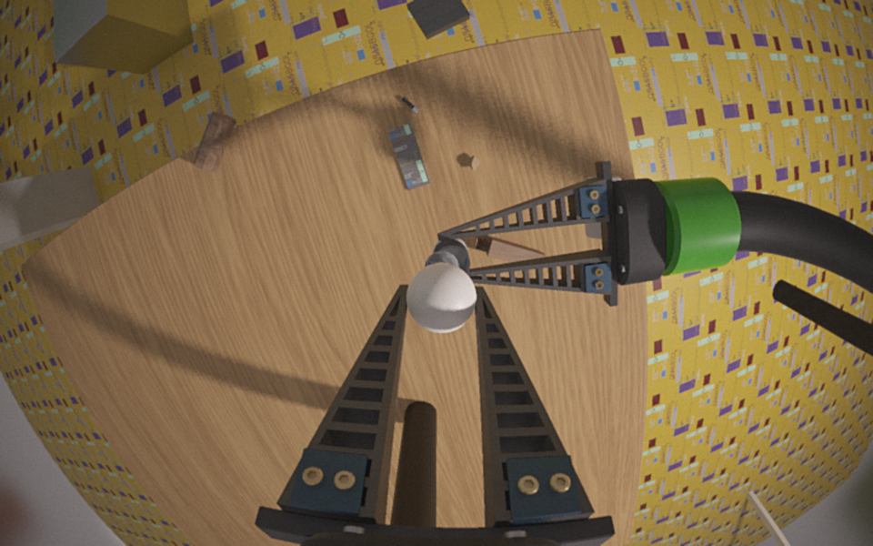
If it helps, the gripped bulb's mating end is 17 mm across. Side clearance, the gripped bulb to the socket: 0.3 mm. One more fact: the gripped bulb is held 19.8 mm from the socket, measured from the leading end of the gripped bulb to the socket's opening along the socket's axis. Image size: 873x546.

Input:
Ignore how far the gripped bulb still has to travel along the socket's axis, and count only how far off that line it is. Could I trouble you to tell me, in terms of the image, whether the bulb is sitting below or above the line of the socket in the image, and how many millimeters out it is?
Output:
Above, 3.6 mm
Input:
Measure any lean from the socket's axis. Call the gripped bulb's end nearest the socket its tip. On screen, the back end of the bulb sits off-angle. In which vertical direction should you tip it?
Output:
Up
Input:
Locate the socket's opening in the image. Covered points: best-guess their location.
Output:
[451, 264]
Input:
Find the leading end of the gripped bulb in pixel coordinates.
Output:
[441, 266]
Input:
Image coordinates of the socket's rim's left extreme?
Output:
[434, 263]
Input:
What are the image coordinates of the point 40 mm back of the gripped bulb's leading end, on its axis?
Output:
[441, 303]
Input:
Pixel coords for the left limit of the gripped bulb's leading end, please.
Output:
[425, 266]
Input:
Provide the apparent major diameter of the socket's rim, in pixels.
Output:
32 px
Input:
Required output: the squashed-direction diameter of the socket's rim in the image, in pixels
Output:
31 px
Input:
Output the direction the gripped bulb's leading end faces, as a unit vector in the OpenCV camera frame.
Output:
[0.02, -0.37, 0.93]
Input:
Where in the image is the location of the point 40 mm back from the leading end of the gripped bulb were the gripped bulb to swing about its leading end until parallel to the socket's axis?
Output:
[440, 293]
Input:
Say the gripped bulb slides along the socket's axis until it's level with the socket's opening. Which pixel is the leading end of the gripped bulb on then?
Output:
[441, 257]
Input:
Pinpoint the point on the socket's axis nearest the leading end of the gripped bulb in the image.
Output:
[451, 274]
